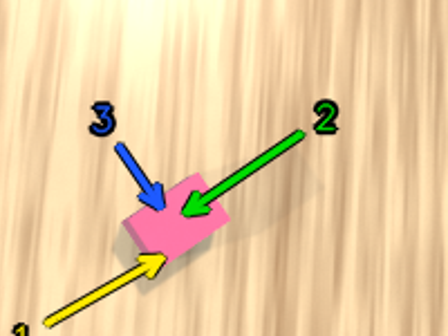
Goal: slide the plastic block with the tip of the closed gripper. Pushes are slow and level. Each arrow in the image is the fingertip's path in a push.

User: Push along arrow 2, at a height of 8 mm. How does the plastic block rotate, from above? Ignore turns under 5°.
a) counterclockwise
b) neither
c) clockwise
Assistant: b

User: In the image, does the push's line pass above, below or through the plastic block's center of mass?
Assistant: Through it

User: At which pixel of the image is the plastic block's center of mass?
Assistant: (174, 220)

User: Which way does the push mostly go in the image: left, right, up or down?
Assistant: left
